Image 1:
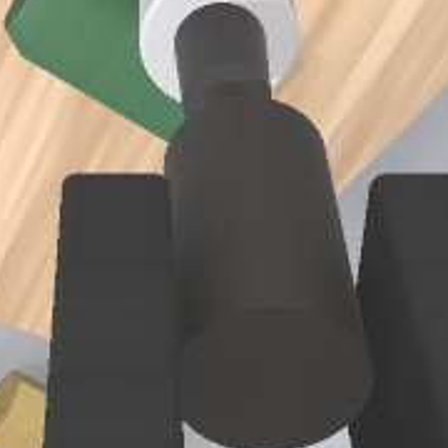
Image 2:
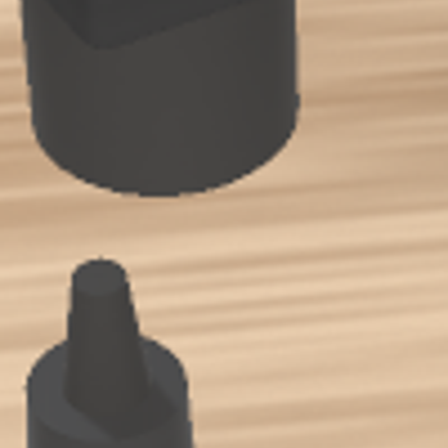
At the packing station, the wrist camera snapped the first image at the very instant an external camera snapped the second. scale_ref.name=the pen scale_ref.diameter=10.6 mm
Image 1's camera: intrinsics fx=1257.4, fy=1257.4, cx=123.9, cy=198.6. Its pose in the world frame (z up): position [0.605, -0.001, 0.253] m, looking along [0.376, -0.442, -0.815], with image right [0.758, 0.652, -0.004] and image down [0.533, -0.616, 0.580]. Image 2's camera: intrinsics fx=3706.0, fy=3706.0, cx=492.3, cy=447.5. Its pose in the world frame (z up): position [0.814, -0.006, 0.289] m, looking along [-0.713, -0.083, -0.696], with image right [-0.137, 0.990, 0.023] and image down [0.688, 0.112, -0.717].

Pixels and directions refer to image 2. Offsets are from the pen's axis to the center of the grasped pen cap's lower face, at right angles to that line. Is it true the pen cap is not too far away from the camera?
No
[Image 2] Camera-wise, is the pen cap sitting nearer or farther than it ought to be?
farther
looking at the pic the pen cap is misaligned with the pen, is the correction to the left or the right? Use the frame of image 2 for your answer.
to the left
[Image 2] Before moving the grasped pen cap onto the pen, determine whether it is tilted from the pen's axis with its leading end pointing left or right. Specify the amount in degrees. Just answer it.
right, 1°
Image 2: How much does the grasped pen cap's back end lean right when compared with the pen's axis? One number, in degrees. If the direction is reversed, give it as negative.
-1
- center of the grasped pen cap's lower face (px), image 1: x=244, y=164
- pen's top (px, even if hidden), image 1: x=232, y=146
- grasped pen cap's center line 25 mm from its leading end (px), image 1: x=267, y=350
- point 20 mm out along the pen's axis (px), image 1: x=247, y=269
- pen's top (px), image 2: x=99, y=276
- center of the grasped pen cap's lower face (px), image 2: x=165, y=113
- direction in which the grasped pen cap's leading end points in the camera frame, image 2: [-0.01, 0.71, 0.70]
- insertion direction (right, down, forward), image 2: [-0.02, 0.72, 0.70]
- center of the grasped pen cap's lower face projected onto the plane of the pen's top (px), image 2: x=172, y=251
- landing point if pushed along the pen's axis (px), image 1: x=237, y=106
